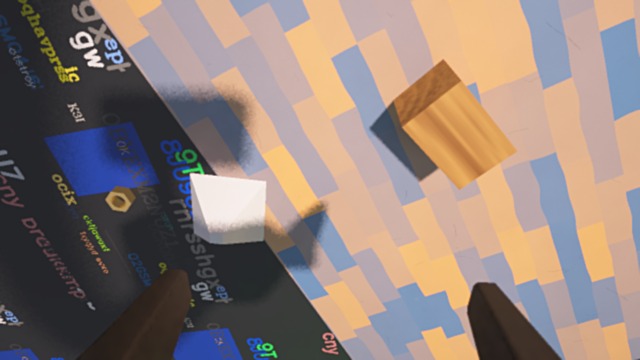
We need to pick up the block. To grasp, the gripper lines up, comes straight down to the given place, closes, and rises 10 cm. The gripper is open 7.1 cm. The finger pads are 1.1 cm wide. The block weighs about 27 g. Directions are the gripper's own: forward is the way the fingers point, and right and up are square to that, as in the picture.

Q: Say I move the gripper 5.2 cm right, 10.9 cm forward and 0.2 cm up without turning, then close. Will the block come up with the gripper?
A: Yes

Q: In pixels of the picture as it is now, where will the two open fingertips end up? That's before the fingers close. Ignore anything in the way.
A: (368, 119) and (519, 123)

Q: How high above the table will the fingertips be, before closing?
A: 1.6 cm
